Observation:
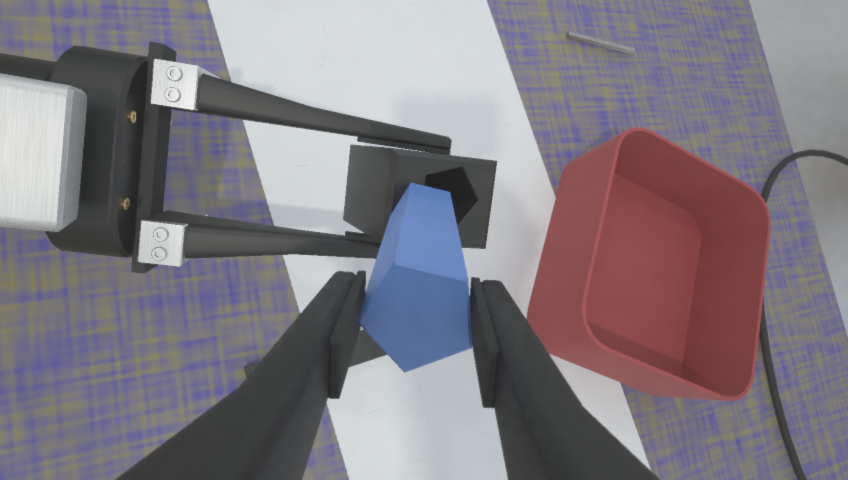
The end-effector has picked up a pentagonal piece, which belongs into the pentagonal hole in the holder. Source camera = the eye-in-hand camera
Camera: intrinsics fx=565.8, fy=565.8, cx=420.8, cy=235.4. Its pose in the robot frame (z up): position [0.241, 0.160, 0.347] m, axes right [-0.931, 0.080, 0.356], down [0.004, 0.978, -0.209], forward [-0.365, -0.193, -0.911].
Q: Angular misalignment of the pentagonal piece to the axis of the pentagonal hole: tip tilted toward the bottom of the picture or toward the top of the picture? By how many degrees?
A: Up, 10°
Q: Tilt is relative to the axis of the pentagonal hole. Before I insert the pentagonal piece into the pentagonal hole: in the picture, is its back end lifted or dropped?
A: Dropped
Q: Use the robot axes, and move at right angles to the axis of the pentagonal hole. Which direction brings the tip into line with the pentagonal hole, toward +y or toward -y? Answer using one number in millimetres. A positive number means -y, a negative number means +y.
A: 5.8
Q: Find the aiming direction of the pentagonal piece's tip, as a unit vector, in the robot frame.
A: [-0.37, -0.42, -0.83]
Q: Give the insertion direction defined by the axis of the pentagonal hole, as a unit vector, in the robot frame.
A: [0.00, -0.37, -0.93]
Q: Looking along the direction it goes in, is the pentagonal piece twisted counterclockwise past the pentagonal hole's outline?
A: No.
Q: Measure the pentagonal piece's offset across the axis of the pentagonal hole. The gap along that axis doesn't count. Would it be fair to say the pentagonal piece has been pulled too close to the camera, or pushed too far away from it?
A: pulled
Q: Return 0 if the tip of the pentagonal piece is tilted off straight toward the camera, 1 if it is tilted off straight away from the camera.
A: 1
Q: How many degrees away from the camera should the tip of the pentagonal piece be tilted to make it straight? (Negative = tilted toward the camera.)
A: -20°
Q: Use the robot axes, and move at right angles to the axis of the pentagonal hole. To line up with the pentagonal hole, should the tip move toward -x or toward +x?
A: -x
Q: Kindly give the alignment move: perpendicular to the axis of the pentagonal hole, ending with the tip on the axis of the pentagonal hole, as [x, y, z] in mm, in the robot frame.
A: [-13.5, -5.8, 2.3]
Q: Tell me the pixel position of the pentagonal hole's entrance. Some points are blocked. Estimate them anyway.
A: (449, 197)
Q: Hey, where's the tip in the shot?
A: (423, 213)
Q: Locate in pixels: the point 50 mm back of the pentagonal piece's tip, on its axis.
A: (422, 243)
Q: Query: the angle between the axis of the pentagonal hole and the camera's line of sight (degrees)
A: 25°
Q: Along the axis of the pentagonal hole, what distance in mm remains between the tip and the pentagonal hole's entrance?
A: 5.2 mm
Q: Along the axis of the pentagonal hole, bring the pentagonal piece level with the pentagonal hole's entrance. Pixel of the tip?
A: (419, 211)
